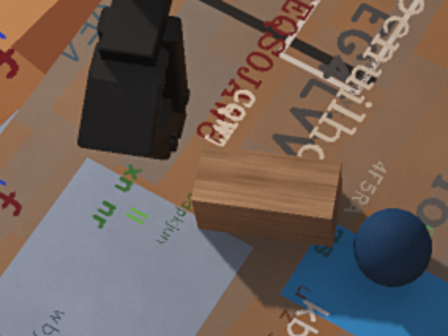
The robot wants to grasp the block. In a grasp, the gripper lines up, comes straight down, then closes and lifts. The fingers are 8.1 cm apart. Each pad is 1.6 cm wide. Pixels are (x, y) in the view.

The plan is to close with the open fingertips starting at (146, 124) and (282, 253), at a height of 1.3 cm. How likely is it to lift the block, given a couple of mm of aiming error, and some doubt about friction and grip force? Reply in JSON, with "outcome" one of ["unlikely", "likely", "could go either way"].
{"outcome": "could go either way"}
